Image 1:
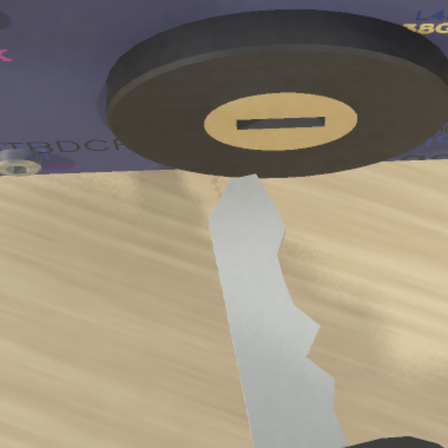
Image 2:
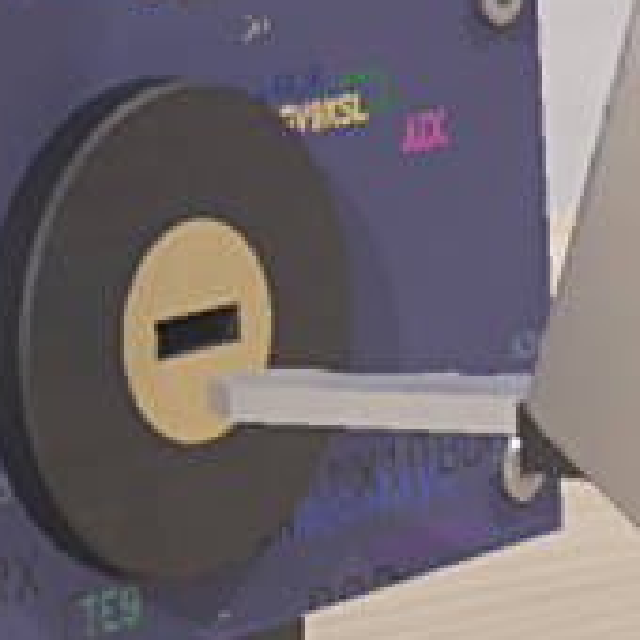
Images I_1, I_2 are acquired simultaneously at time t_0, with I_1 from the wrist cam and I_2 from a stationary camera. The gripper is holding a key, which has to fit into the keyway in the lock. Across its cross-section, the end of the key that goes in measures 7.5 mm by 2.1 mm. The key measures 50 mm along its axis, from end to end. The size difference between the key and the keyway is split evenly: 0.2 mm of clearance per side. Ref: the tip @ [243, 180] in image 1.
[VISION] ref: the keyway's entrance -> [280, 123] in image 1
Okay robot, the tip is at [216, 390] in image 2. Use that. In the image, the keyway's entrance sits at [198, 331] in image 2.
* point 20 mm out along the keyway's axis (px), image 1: [290, 358]
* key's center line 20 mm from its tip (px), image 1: [295, 414]
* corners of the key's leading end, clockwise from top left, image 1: [230, 179], [255, 173], [255, 181], [231, 187]
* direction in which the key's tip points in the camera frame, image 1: [-0.23, -0.86, 0.45]
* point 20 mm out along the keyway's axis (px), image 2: [462, 351]
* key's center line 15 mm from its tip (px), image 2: [442, 400]
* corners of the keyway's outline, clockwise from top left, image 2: [153, 321], [238, 300], [241, 340], [156, 362]
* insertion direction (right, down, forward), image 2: [-0.83, -0.04, 0.56]
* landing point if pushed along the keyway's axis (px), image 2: [162, 385]
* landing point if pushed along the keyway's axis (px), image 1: [242, 135]
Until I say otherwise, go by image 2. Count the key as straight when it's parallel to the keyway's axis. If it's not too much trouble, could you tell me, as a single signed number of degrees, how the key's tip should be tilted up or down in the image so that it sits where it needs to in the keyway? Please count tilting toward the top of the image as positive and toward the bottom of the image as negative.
+2°
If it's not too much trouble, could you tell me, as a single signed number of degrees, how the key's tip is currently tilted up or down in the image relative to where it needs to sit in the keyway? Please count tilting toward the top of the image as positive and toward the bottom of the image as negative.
-2°
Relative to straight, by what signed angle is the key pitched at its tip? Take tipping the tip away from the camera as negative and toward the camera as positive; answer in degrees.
+11°
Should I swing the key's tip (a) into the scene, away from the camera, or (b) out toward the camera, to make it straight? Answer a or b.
a
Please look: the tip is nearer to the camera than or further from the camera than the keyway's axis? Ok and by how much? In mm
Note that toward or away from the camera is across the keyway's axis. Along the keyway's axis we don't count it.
nearer, 2.8 mm
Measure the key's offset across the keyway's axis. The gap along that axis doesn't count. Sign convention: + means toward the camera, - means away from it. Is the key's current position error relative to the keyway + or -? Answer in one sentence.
The error is +.
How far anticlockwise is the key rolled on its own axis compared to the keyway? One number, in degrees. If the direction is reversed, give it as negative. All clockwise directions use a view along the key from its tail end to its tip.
-1
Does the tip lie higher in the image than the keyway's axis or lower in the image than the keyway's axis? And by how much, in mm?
lower, 3.4 mm
